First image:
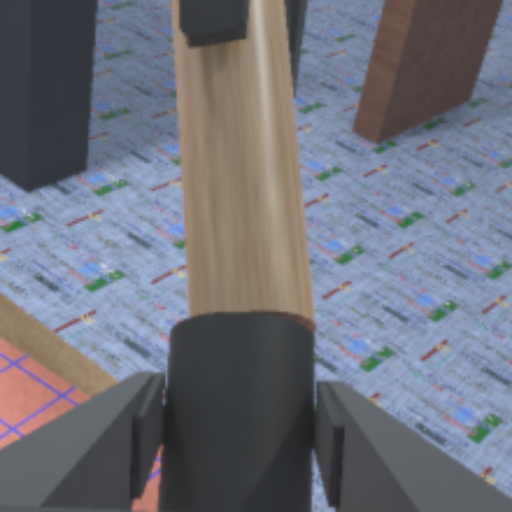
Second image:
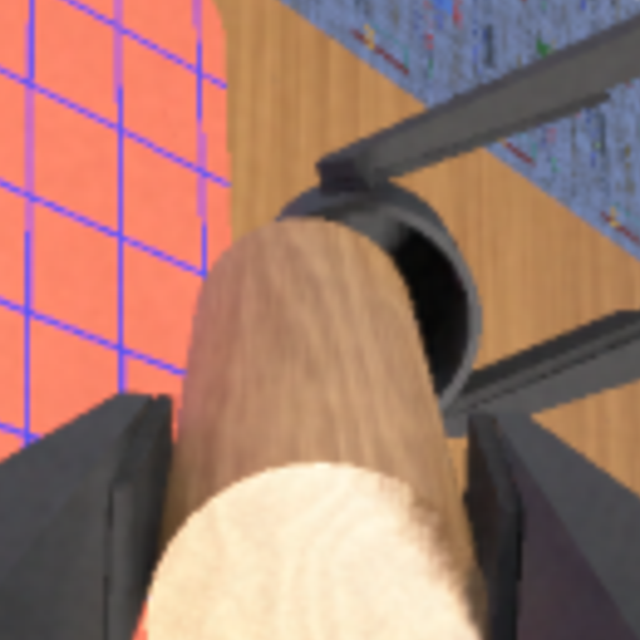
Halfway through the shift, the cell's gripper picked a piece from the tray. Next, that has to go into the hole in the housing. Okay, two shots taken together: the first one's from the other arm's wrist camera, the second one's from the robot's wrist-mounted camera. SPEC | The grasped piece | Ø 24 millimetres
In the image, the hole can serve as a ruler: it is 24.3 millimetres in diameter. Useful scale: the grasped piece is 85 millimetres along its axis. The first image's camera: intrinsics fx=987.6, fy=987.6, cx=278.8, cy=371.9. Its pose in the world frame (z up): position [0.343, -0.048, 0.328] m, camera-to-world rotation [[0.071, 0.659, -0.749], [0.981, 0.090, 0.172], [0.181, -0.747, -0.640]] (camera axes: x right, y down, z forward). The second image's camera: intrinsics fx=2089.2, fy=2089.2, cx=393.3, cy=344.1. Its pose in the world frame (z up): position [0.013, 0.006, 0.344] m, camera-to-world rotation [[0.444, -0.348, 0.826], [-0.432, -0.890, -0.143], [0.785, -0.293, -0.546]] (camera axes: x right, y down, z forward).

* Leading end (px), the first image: [253, 334]
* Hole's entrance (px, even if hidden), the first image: [242, 338]
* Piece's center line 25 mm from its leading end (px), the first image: [244, 216]
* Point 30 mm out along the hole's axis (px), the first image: [249, 192]
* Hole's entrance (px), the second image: [361, 322]
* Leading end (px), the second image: [303, 325]
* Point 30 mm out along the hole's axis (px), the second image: [364, 364]
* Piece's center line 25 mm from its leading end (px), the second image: [306, 388]
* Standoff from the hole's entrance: 3.2 mm
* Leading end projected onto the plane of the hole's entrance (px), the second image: [303, 321]
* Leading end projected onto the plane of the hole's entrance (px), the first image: [253, 350]

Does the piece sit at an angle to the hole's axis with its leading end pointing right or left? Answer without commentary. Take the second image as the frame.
Left

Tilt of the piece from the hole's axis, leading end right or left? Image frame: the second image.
Left

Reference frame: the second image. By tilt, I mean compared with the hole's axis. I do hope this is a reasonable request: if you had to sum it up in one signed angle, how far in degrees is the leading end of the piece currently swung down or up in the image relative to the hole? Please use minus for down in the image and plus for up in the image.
+6.3°

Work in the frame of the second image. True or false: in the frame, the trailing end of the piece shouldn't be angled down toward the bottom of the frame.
True

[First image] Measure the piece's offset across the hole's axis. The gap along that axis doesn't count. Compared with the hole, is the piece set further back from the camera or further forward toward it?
Further back

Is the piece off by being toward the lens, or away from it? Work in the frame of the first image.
Away from the lens, 6.1 mm.
